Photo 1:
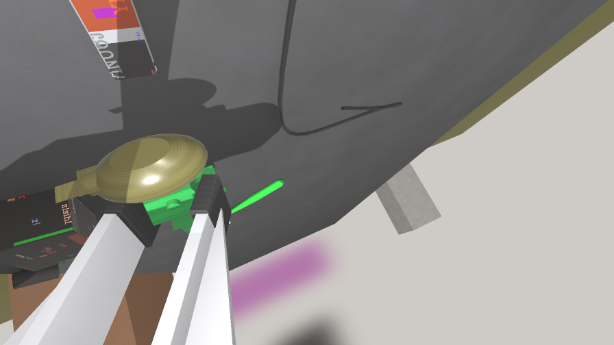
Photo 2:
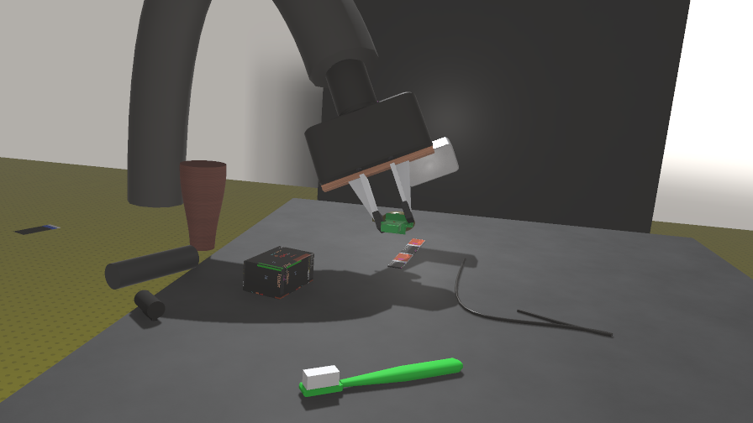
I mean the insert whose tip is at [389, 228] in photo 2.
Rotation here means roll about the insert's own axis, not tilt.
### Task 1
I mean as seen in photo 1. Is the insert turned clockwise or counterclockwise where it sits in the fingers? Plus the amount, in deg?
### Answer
counterclockwise, 25 deg
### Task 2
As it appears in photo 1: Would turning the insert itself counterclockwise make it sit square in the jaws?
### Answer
no
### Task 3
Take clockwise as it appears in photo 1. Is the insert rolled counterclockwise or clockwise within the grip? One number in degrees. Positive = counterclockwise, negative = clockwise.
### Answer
25
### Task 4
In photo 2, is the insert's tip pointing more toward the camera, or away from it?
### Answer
toward
